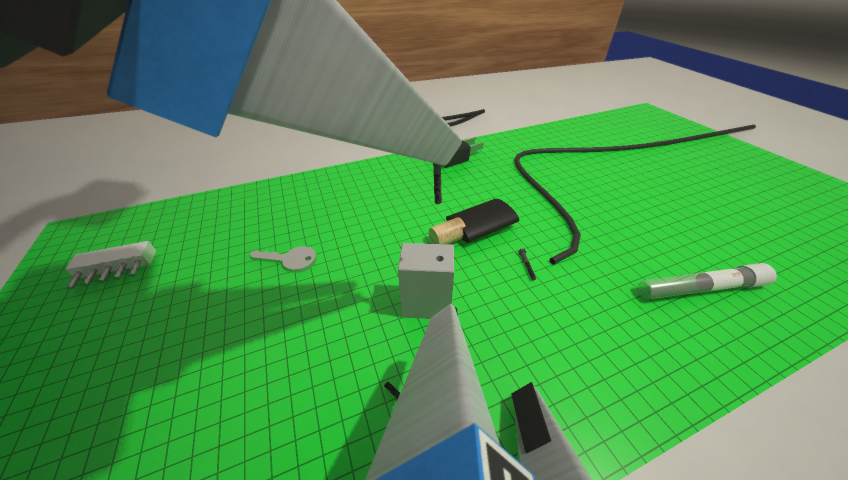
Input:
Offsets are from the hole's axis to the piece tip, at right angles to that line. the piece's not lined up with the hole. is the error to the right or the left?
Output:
to the left
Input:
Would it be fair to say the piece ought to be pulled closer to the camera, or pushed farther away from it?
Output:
pushed
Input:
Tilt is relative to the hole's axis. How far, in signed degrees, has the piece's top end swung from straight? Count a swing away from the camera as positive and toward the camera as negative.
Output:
+5.1°
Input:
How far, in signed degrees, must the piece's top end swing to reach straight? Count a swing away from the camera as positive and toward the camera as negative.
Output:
-5.1°
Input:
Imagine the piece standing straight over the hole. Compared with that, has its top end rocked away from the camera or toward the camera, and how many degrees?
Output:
Away from the camera, 5.1 degrees.
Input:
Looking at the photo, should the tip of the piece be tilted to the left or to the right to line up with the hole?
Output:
To the left.
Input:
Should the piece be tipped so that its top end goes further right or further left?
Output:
right
